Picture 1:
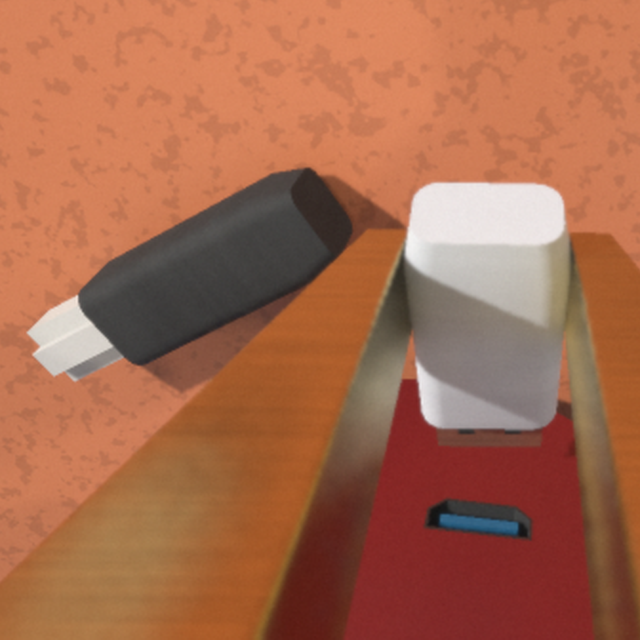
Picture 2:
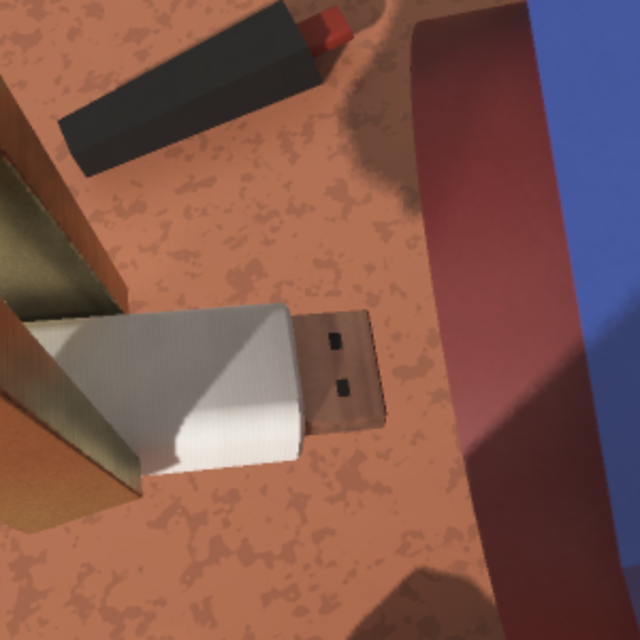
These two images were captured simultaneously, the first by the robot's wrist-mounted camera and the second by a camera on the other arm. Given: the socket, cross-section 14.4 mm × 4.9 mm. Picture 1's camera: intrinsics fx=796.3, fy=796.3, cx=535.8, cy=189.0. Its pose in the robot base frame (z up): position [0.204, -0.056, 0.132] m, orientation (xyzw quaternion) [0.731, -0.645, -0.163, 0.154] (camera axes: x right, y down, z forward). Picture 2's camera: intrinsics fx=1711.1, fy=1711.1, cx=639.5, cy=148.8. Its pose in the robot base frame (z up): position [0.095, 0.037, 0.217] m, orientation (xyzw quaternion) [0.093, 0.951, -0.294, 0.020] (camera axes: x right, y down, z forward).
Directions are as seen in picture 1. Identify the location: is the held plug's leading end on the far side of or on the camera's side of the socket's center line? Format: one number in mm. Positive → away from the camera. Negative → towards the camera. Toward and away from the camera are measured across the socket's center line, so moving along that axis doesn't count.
3
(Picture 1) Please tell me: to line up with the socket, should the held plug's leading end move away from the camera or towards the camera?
Towards
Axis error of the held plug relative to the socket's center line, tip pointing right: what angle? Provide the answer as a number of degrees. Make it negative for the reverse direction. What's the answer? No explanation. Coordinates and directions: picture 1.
4
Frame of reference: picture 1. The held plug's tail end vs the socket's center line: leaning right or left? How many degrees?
4° left
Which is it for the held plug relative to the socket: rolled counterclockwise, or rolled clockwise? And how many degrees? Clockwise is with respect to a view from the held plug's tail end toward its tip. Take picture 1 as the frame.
4° counterclockwise
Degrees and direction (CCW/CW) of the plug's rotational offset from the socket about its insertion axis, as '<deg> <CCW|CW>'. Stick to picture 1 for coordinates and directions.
4 CCW
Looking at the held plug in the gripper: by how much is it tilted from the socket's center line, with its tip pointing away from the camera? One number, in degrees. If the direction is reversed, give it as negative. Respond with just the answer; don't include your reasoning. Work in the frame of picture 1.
19
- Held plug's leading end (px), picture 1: (490, 432)
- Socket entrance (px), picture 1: (479, 518)
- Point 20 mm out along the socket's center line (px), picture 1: (492, 410)
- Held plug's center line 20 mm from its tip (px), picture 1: (489, 349)
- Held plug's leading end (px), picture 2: (376, 372)
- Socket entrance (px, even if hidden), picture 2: (492, 338)
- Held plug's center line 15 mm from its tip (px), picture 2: (238, 384)
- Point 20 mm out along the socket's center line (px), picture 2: (314, 372)
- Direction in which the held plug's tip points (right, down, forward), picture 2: [0.95, -0.05, 0.31]
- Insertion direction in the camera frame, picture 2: [0.98, -0.19, 0.02]
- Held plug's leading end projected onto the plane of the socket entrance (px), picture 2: (496, 348)
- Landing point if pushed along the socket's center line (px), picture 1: (481, 503)
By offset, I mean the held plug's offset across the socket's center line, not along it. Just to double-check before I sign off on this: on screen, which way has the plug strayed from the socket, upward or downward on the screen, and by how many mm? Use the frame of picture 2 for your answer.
Downward, 1 mm
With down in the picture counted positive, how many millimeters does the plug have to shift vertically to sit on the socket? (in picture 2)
-1 mm
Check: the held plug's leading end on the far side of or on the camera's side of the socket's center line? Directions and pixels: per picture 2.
Far side
